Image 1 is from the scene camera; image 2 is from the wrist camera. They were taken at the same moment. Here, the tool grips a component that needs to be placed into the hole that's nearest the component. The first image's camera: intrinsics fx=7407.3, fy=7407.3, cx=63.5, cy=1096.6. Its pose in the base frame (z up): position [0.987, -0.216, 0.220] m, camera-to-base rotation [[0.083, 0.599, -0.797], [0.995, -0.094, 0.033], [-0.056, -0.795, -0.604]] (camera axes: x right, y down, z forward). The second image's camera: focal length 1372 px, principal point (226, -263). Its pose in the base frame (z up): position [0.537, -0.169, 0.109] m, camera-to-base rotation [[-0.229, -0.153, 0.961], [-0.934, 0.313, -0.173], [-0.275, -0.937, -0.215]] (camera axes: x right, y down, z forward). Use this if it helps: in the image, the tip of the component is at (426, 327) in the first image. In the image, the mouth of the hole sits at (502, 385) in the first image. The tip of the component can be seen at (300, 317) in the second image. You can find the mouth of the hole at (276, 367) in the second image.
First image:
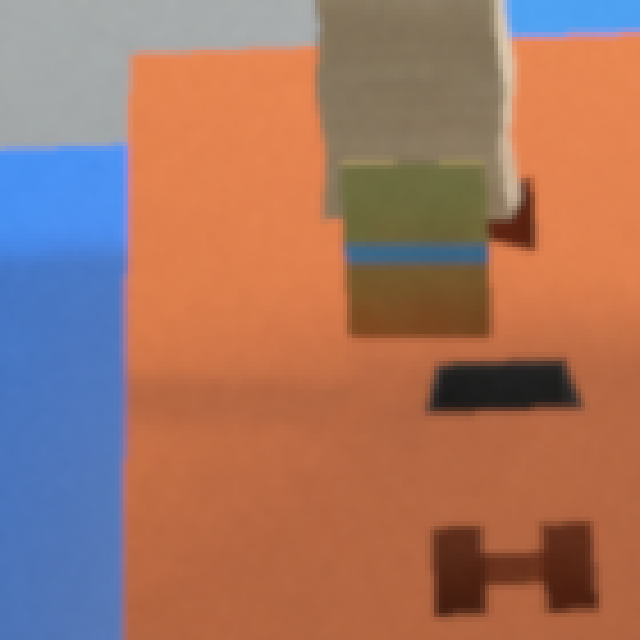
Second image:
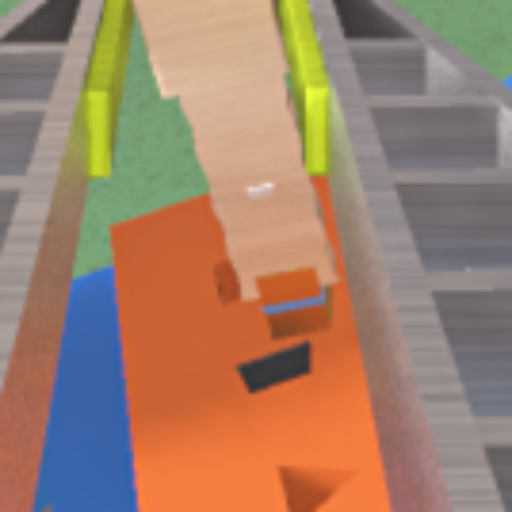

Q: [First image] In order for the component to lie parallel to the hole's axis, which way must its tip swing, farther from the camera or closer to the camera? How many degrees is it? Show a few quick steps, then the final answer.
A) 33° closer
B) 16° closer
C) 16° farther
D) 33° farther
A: Tip at (426, 327)
10 mm back along its center line: (417, 138)
If it were straight, that would be at (421, 158)
The difference has a component of 26.3 px farther from the camera
At about 9.92 px/mm, that's 26.3 / 9.92 = 2.7 mm
Its rear end leans asin(2.7 / 10) = 16° that way, so its tip points closer to the camera
=> C
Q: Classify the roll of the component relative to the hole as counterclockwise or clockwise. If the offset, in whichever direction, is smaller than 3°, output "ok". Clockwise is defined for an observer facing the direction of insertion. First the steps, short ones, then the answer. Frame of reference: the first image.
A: Across its tip, its midline runs from (356, 328) to (496, 327)
Matched to the hole, that would run from (355, 331) to (497, 323)
So it's rolled about 9° clockwise
=> clockwise
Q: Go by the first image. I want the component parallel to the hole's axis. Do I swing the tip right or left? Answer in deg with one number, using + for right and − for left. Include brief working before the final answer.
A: Tip at (426, 327)
10 mm back along its center line: (417, 138)
If it were straight, that would be at (421, 158)
The difference has a component of 3.3 px left
At about 19.72 px/mm, that's 3.3 / 19.72 = 0.2 mm
Its rear end leans asin(0.2 / 10) = 1° that way, so its tip points right
=> -1
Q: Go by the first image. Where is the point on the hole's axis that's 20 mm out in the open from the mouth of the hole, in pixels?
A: (494, 45)
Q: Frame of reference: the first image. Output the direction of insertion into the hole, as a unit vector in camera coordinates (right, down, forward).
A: [0.06, 0.80, 0.60]
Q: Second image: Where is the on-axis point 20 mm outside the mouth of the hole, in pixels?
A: (223, 199)
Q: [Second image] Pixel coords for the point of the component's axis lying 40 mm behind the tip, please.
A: (214, 19)
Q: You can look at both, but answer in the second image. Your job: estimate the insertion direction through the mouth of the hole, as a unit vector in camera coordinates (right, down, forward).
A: [0.27, 0.94, 0.21]
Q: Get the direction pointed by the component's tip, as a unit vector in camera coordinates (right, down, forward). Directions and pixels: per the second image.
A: [0.22, 0.86, 0.46]
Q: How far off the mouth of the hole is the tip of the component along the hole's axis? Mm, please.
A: 4.1 mm
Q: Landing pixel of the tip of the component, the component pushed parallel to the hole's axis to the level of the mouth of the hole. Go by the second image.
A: (310, 351)
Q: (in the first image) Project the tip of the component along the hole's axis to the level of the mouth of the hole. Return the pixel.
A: (428, 396)
